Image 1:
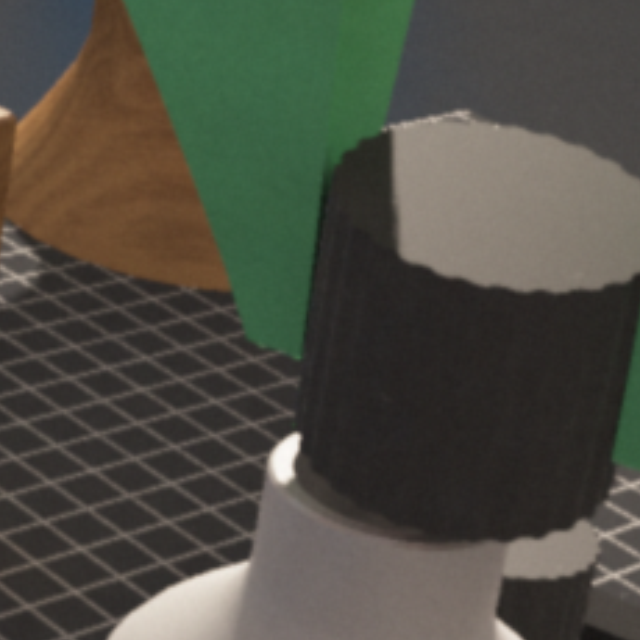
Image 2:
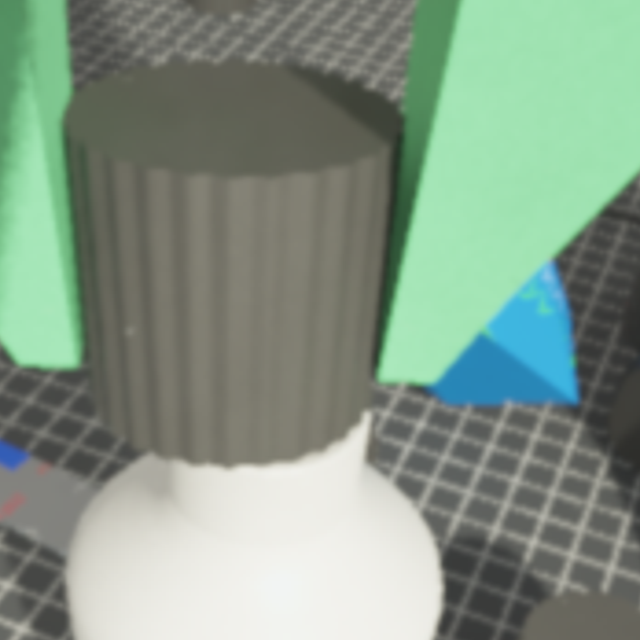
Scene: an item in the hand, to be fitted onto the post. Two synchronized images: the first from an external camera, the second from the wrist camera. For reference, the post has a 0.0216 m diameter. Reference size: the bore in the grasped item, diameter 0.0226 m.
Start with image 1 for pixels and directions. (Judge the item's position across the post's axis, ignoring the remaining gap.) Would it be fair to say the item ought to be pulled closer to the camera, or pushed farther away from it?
pulled
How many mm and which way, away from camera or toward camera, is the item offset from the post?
2.2 mm away from the camera.
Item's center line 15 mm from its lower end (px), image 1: (481, 298)
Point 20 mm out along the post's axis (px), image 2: (280, 212)
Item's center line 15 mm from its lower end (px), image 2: (232, 232)
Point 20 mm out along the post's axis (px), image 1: (433, 274)
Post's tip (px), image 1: (392, 481)
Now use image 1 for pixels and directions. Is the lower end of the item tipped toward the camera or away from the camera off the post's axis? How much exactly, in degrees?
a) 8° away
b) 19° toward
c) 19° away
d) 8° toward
a
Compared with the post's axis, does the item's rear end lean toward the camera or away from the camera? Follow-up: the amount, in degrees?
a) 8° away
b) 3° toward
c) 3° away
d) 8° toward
d
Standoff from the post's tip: 0.38 cm
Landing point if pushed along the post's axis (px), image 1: (444, 481)
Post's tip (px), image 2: (266, 400)
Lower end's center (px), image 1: (452, 443)
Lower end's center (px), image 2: (231, 388)
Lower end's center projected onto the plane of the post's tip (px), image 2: (230, 419)
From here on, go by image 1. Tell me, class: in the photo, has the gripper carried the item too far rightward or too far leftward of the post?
It has carried it too far rightward.
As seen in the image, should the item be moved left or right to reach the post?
Left
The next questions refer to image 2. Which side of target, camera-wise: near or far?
Near.
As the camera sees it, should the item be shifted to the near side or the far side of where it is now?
the far side
